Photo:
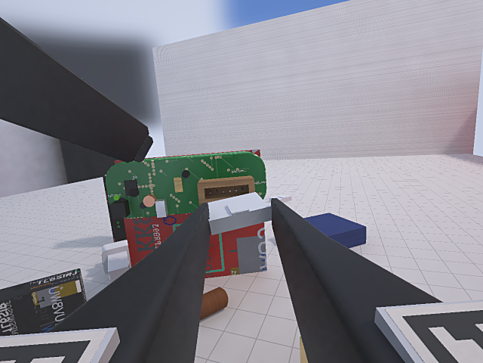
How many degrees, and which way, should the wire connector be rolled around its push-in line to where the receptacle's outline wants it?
5° clockwise.

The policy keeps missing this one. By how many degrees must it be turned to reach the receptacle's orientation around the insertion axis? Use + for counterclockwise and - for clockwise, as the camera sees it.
-5°

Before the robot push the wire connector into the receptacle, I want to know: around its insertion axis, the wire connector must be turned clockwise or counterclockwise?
Clockwise

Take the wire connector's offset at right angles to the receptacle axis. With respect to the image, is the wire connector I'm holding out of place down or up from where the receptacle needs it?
down

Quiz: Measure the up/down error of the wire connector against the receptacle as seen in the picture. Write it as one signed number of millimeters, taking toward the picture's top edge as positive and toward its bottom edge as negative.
-1.1 mm

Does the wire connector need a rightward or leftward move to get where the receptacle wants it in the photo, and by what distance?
Leftward, 1.8 mm

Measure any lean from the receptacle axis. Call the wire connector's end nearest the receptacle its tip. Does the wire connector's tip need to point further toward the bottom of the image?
Yes

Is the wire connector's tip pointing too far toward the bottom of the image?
No

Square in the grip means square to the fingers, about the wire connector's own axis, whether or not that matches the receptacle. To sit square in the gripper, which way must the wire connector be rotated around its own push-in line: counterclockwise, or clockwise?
It must be rotated clockwise, by 5 degrees.

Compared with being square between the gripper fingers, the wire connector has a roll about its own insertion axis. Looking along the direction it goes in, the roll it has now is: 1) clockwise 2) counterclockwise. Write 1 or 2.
2

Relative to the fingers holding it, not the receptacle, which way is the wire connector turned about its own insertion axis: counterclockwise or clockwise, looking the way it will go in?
Counterclockwise

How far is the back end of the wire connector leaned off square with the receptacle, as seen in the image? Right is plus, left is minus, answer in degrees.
8°

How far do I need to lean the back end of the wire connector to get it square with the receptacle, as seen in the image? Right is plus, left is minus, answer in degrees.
-8°
